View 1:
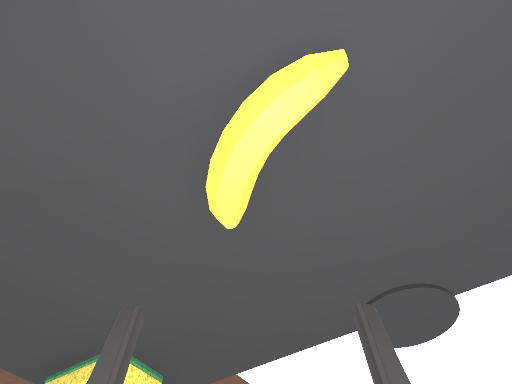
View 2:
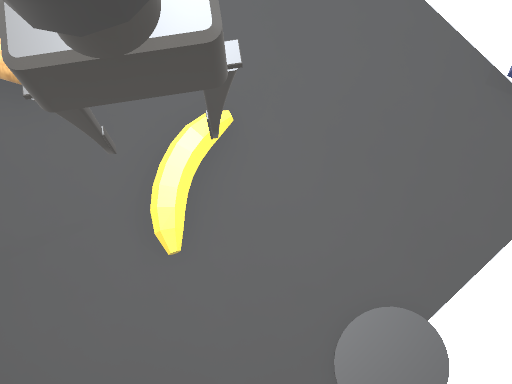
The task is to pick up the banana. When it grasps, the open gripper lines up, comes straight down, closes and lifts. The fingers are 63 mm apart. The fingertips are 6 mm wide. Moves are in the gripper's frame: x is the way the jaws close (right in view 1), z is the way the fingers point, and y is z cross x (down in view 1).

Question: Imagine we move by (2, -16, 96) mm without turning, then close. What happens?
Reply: It slips out of the fingers as they lift.
